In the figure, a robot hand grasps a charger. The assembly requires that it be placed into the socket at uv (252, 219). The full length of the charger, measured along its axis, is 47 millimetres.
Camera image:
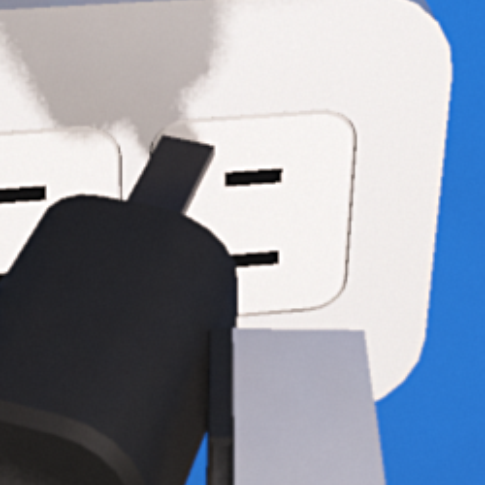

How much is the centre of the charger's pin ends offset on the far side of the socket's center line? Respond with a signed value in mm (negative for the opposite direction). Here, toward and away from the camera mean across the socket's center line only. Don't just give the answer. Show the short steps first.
Tip at (189, 187), socket at (252, 219)
Gap along the axis ≈ 5.5 mm
Pushed straight in, it lands at (184, 158)
Its miss has a component of 74.0 px closer to the camera
Scale that way ≈ 6.57 px/mm
Offset = 74.0 / 6.57 = 11.3 mm
=> -11.3
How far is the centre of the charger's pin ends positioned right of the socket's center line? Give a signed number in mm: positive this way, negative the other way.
-6.5
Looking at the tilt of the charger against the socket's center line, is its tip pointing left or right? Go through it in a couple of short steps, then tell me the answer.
Tip at (189, 187)
30 mm back along its center line: (94, 375)
If it were straight, that would be at (224, 378)
The difference has a component of 128.0 px left
At about 10.28 px/mm, that's 128.0 / 10.28 = 12.5 mm
Its rear end leans asin(12.5 / 30) = 25° that way, so its tip points right
=> right
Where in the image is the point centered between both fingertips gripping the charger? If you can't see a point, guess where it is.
(74, 382)
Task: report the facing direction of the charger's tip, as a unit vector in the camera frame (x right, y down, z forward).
[0.28, -0.45, 0.85]
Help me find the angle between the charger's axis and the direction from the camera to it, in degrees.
43
